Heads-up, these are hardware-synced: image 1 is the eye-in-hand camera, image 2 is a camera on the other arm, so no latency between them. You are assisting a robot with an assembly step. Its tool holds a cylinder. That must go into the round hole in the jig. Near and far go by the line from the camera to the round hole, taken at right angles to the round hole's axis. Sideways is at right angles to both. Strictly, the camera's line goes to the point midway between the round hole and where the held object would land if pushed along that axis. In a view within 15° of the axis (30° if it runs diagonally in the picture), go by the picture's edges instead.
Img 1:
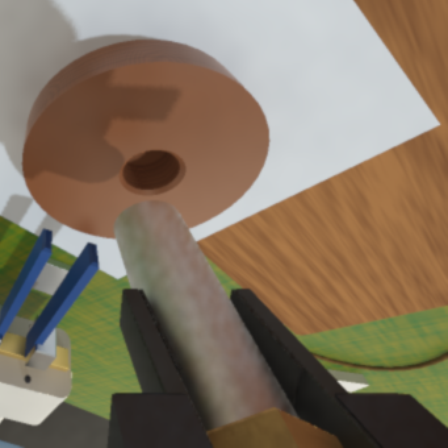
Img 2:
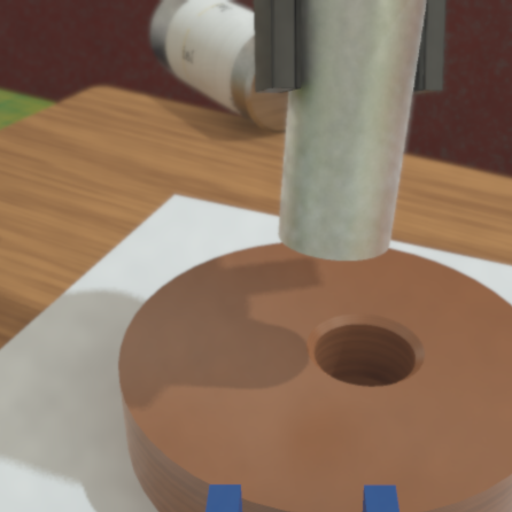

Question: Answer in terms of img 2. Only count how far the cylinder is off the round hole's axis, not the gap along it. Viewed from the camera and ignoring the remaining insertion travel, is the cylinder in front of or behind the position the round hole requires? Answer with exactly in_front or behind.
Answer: in_front
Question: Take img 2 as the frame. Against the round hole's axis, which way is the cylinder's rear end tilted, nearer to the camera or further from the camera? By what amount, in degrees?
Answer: 8° further
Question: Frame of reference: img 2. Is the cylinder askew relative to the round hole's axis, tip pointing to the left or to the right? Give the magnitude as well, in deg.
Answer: 2° left
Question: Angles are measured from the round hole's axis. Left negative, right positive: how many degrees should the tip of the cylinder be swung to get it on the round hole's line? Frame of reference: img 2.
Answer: 2°
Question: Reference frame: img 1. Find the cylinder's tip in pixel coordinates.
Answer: (146, 225)
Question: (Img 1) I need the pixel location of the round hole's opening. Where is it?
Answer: (151, 174)
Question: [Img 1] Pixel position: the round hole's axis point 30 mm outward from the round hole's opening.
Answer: (169, 226)
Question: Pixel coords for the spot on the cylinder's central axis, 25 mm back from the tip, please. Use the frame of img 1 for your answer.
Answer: (172, 284)
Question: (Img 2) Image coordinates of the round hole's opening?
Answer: (365, 348)
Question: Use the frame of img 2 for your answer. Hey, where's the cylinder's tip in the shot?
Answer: (333, 238)
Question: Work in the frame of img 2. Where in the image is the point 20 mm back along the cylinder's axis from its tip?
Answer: (343, 153)
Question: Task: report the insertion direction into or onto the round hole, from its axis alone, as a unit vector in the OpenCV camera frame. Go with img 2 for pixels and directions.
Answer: [-0.03, 0.80, 0.60]
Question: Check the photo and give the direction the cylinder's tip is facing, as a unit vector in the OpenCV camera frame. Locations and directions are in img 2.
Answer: [-0.08, 0.87, 0.48]
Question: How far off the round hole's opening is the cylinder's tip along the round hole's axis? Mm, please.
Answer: 32.3 mm
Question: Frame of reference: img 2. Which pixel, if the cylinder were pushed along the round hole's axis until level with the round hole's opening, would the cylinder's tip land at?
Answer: (325, 347)
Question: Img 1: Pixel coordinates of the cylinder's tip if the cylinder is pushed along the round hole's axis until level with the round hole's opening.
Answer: (131, 168)
